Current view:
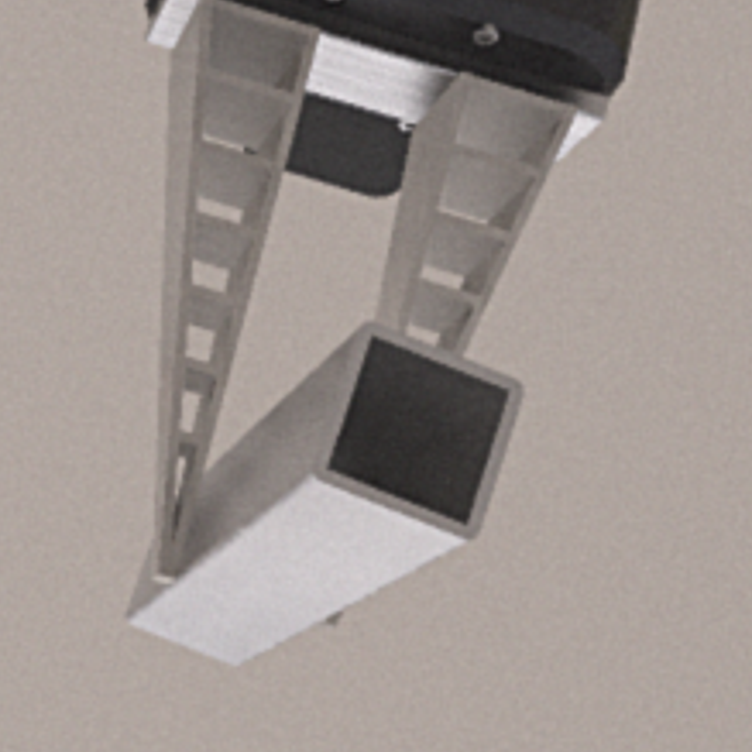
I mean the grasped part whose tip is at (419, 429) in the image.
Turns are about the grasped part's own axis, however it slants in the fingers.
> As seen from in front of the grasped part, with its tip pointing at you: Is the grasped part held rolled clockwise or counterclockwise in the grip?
Clockwise
